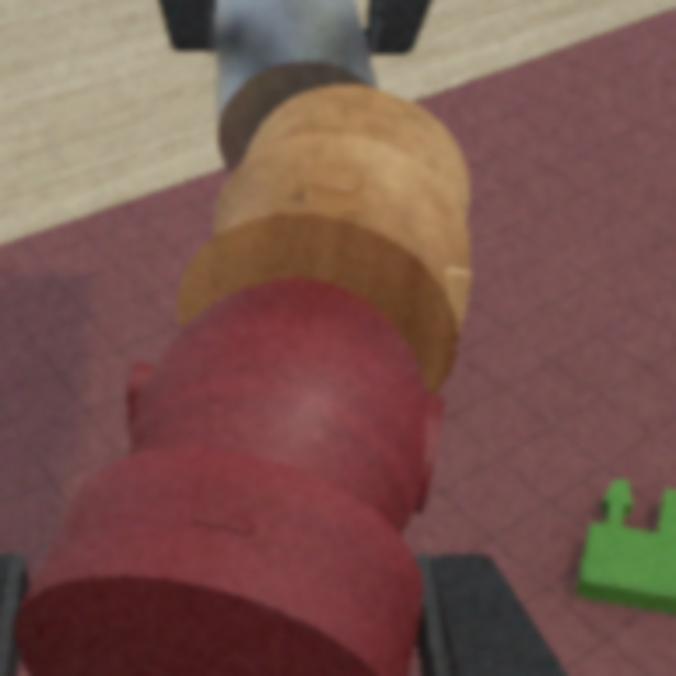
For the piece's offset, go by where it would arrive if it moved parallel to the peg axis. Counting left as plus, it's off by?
-5 mm

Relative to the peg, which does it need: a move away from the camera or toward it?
toward

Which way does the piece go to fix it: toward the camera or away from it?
Toward the camera, 3 mm.

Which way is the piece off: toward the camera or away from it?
Away from the camera, 3 mm.

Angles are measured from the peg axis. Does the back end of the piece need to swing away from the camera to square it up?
Yes

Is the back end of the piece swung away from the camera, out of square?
No

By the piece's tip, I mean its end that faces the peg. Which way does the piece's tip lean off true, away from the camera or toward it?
Away

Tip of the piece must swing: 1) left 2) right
1

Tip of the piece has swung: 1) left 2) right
2
